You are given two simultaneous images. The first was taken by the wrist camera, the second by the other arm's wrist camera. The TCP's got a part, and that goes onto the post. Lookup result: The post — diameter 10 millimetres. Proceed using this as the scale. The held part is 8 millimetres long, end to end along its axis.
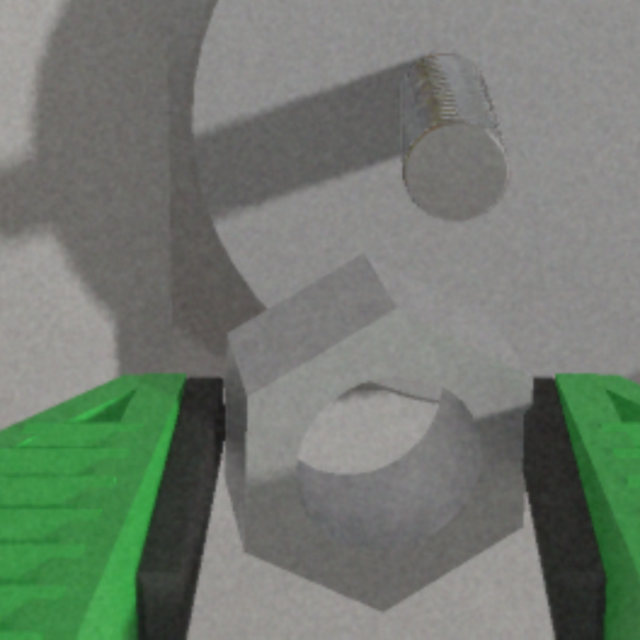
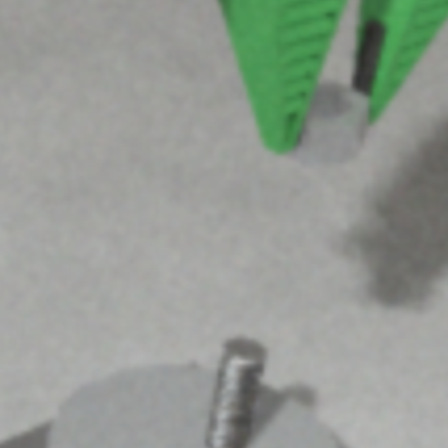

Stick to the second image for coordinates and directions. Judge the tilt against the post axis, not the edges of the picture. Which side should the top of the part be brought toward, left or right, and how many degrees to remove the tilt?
Right, 8°

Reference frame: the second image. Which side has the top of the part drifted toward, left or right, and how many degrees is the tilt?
Left, 8°

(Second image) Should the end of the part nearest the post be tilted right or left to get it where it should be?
left

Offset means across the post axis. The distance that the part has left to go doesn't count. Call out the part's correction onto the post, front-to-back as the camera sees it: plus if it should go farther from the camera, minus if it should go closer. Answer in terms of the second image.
-6.0 mm

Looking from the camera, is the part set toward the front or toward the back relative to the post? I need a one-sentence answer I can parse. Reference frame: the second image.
It is set toward the back.

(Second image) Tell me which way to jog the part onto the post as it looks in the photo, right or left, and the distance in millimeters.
Left, 6.2 millimeters

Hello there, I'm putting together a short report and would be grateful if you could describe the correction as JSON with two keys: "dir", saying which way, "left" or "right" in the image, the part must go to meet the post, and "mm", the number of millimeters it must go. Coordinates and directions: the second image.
{"dir": "left", "mm": 6.2}

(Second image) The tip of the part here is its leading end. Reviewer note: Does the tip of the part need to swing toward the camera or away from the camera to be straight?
The tip needs to swing 10° toward the camera.

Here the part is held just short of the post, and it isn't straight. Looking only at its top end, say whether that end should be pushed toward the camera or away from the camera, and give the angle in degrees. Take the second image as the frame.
Away from the camera, 10°

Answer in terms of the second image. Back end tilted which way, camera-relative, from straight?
Toward the camera.
